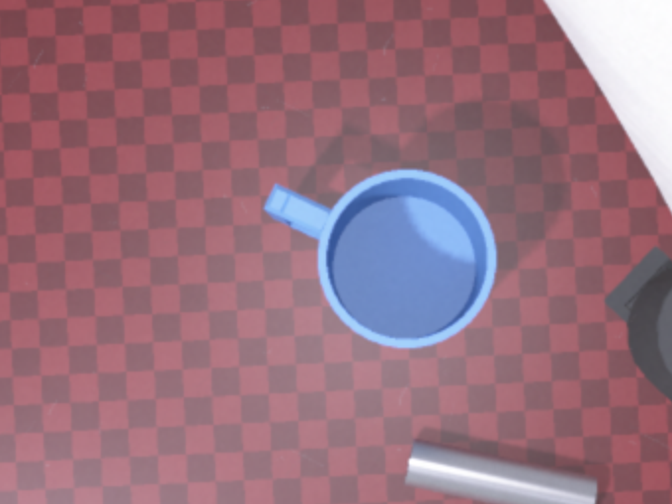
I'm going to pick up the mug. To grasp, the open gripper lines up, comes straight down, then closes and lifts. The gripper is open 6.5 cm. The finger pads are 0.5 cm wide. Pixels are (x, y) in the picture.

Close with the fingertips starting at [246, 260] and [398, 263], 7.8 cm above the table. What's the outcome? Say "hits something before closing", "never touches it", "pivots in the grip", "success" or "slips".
success
